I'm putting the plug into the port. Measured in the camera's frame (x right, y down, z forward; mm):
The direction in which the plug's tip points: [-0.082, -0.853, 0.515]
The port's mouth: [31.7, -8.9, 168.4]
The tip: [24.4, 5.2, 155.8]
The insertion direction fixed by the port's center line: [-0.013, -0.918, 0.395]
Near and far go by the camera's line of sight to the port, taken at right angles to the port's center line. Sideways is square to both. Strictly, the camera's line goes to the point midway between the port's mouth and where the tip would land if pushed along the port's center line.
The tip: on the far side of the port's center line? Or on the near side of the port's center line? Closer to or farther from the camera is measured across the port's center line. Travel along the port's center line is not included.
Near side

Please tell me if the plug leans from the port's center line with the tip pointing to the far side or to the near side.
Far side

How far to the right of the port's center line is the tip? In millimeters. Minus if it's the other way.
-6

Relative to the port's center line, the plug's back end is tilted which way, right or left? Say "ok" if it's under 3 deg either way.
Right
